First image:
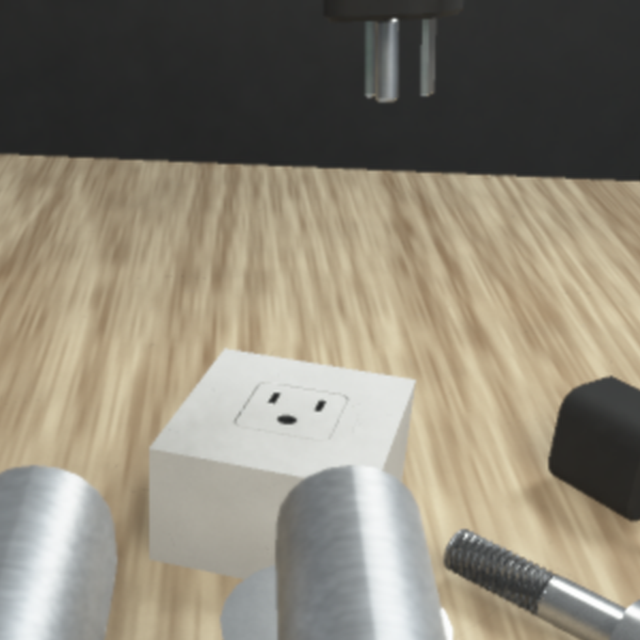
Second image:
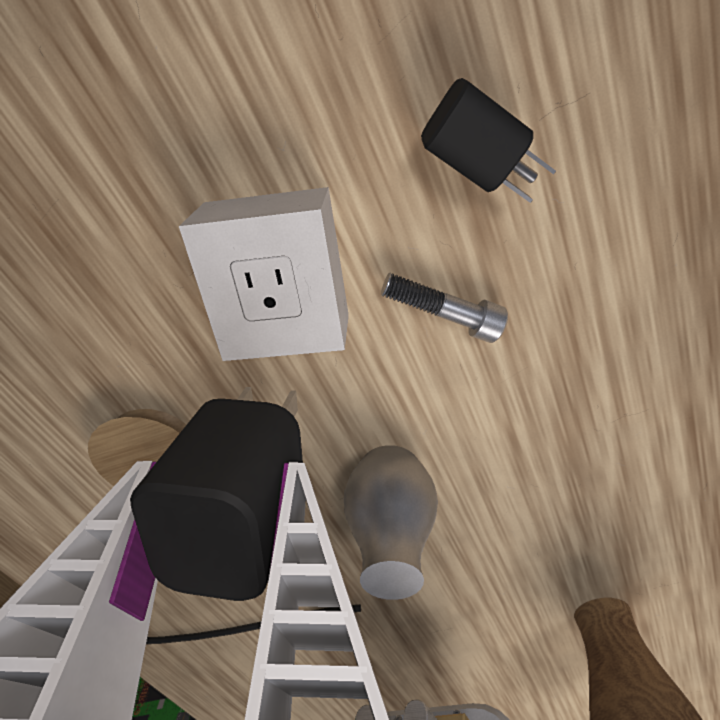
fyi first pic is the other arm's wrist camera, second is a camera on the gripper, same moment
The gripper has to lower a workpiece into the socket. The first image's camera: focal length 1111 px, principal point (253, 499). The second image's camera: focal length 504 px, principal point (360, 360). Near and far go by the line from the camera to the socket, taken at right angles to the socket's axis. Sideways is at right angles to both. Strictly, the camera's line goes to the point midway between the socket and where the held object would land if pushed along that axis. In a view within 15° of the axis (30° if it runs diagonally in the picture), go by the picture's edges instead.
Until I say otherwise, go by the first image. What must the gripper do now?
Swing the workpiece's tail end 6° right and 7° to the near side, pivoting on its leading end. Twist it 6° counterclockwise, as seen from its tail end. Move the workpiece 17.5 mm left and 4.8 mm to the far side. Then slide it straight in.
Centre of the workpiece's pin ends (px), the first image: (393, 97)
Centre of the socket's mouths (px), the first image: (292, 410)
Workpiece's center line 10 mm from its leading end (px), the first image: (394, 49)
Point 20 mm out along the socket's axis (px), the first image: (297, 340)
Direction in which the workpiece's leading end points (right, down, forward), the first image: [0.04, 0.91, 0.42]
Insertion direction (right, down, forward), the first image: [-0.05, 0.85, 0.53]
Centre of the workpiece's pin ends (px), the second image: (274, 413)
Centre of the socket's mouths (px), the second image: (266, 289)
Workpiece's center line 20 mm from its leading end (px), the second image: (248, 458)
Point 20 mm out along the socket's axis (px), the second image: (256, 312)
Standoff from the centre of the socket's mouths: 82.0 mm
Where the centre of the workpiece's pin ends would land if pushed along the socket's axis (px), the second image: (309, 288)
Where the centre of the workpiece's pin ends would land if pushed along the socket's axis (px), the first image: (358, 424)

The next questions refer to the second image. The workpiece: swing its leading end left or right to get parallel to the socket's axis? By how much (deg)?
9° left

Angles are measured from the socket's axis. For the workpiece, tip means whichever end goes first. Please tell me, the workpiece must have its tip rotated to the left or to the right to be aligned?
To the left.
